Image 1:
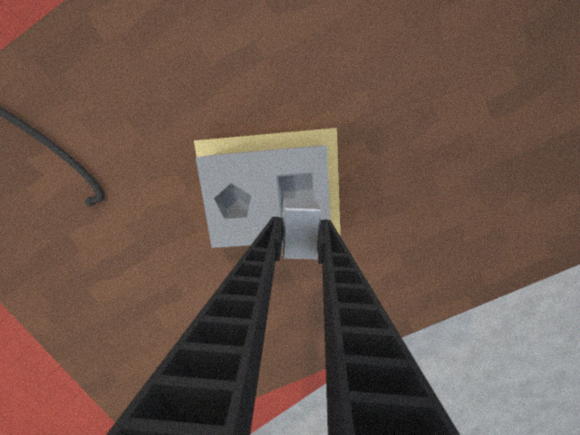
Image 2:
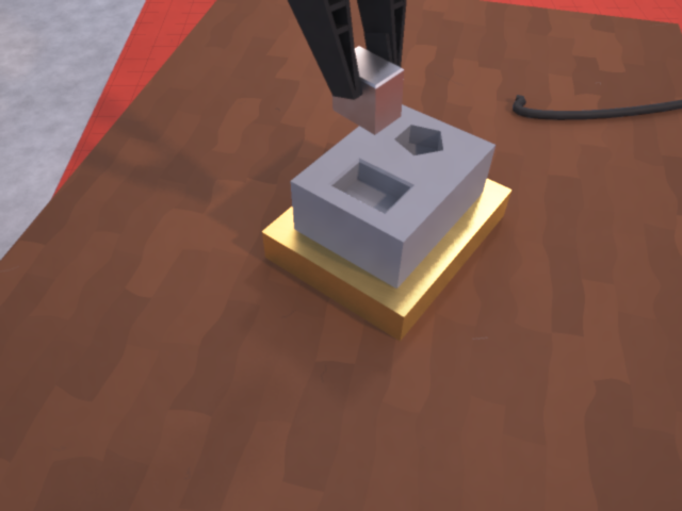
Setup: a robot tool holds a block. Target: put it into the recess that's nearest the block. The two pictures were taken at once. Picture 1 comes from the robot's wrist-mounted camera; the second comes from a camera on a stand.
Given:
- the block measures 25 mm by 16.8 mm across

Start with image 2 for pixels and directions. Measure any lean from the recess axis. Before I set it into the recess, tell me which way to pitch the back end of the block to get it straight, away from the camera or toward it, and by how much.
Away from the camera by 3°
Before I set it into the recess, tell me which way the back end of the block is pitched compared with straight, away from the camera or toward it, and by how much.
Toward the camera by 3°
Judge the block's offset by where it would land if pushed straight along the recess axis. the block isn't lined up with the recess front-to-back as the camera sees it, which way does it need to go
forward, toward the camera
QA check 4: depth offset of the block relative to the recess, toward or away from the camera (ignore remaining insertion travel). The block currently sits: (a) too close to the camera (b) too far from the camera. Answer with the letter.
b
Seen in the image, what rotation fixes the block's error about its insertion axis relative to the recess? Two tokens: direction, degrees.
anticlockwise 7
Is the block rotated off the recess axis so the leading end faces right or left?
right
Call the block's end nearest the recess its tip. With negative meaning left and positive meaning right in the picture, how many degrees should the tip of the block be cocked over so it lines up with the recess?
-2°
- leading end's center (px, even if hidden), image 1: (297, 220)
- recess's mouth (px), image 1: (296, 197)
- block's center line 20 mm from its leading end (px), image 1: (300, 231)
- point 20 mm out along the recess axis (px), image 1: (296, 204)
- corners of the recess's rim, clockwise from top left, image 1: (278, 176), (312, 173), (314, 218), (282, 220)
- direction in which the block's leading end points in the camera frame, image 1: [-0.04, -0.27, 0.96]
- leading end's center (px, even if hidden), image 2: (366, 114)
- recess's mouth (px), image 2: (371, 184)
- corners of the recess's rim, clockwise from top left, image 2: (331, 183), (359, 160), (411, 185), (384, 211)
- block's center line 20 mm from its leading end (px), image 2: (367, 75)
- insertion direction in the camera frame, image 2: [-0.01, 0.66, 0.75]
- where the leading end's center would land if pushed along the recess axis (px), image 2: (363, 180)
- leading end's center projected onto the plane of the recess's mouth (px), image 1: (297, 204)
